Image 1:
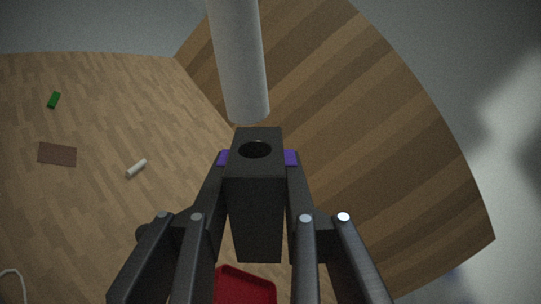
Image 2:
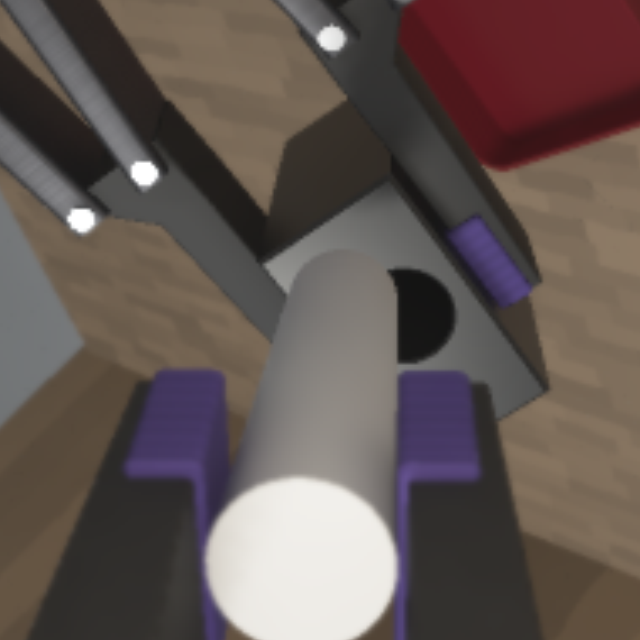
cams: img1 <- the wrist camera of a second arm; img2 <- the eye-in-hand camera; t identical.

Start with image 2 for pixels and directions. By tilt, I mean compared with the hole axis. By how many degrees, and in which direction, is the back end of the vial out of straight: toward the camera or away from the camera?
9°, toward the camera

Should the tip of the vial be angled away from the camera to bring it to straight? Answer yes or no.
no

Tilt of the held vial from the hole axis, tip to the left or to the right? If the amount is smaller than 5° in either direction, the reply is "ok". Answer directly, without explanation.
ok

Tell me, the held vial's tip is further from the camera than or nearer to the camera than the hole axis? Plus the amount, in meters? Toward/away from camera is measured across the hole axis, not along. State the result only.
Nearer, 0.0147 m

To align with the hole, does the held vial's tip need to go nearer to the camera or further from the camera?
Further
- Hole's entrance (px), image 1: [254, 148]
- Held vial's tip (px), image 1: [248, 115]
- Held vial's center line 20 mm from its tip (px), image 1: [241, 70]
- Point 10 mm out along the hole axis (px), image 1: [254, 132]
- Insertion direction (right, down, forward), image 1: [0.00, 0.85, 0.52]
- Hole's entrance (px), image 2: [403, 316]
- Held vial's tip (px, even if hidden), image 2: [343, 301]
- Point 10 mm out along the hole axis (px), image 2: [403, 340]
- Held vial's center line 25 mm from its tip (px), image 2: [336, 343]
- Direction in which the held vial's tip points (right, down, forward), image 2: [0.02, -0.31, 0.95]
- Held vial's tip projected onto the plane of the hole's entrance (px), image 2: [348, 240]
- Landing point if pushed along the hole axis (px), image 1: [251, 168]

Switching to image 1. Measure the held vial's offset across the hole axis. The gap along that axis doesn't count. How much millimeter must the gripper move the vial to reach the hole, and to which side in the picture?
2.1 mm to the right
